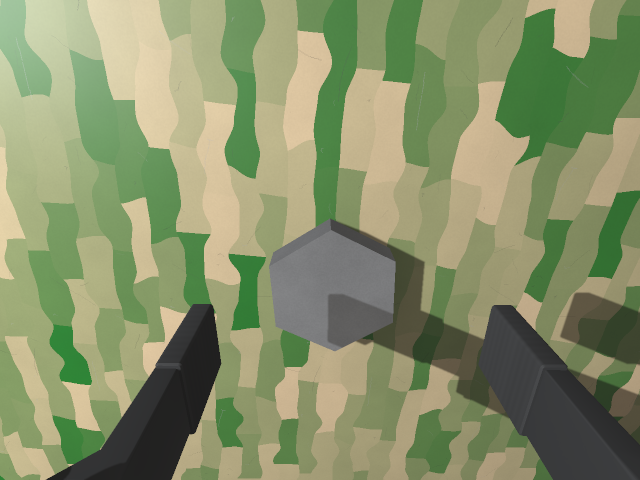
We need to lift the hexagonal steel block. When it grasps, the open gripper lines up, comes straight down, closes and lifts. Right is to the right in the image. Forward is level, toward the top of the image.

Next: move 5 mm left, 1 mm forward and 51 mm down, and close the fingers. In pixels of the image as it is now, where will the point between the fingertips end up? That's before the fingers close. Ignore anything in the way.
(332, 267)

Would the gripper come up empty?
No

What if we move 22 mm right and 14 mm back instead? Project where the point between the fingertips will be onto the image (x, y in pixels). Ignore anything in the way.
(407, 367)

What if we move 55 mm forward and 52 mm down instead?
(345, 154)
